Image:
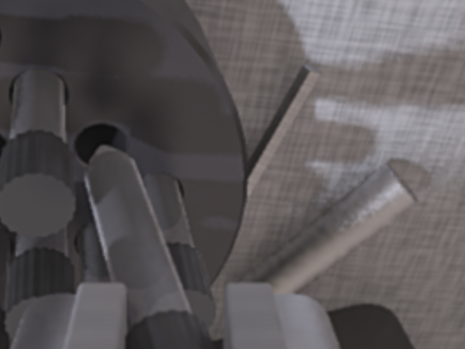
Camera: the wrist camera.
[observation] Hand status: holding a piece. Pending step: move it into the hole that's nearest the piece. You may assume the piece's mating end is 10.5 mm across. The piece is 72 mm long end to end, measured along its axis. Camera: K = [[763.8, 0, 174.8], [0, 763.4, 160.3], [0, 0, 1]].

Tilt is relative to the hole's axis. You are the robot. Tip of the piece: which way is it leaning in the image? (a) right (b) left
b
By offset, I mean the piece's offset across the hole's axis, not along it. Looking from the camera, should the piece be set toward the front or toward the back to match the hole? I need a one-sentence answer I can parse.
It should be set toward the back.
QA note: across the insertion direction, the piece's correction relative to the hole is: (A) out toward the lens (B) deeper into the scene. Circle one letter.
B
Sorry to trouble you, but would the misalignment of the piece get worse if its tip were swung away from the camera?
Yes
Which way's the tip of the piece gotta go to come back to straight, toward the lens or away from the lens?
Toward
